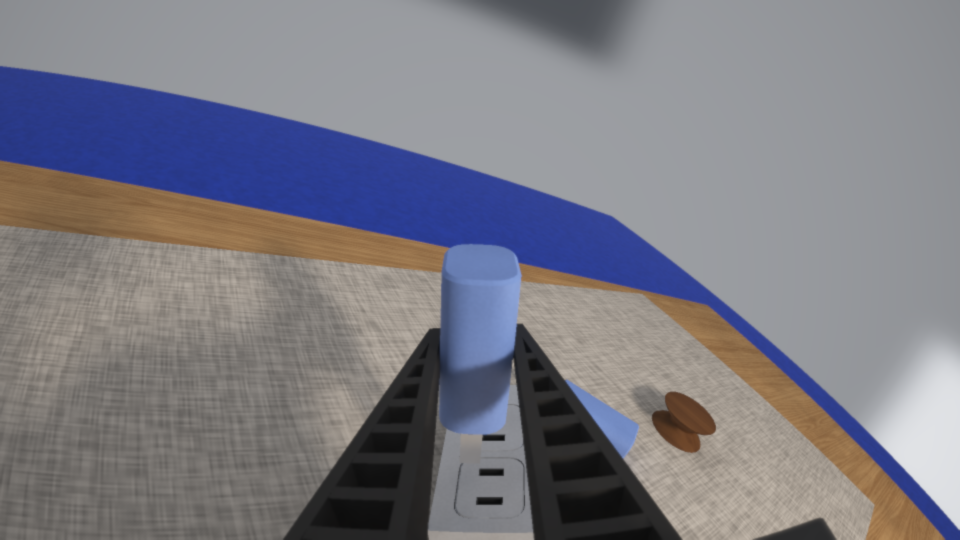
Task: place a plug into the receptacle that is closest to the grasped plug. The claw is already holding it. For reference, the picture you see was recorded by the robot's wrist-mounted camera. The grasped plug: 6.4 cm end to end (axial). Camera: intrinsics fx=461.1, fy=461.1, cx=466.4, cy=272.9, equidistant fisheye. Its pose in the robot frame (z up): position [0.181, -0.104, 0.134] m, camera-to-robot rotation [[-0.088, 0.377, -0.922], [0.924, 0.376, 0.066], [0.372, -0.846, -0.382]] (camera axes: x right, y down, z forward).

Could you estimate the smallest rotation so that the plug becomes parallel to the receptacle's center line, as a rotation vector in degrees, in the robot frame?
[6, 0, 0]

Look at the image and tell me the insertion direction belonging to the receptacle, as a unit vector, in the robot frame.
[0.00, 0.44, -0.90]

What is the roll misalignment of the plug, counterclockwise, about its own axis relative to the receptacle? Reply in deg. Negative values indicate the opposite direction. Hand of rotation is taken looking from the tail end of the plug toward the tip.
4

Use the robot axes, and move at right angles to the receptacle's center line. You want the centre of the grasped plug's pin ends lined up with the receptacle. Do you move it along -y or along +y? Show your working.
Move right ≈ 5.6 mm, along [-0.12, 0.89, 0.43]
Move to the far side ≈ -8.6 mm, along [-0.99, -0.11, -0.05]
y: 5.6 × 0.89 + -8.6 × -0.11 = 5.9 mm
=> +y

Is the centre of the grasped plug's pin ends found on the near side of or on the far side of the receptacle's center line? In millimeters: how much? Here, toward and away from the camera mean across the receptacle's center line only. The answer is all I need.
8.6 mm to the far side

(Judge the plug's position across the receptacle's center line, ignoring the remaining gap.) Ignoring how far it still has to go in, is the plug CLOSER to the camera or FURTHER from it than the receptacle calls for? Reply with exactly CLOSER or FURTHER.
FURTHER

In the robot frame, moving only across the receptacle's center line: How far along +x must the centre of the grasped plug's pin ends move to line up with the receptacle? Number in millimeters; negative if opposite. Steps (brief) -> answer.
Move right ≈ 5.6 mm, along [-0.12, 0.89, 0.43]
Move to the far side ≈ -8.6 mm, along [-0.99, -0.11, -0.05]
x: 5.6 × -0.12 + -8.6 × -0.99 = 7.8 mm
=> 7.8

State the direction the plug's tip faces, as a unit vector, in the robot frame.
[-0.01, 0.33, -0.94]
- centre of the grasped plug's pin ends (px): (469, 448)
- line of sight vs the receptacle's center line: 42 degrees
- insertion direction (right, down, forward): [0.07, 0.93, 0.37]
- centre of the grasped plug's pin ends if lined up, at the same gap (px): (489, 465)
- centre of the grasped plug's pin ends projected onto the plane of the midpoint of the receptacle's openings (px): (471, 468)
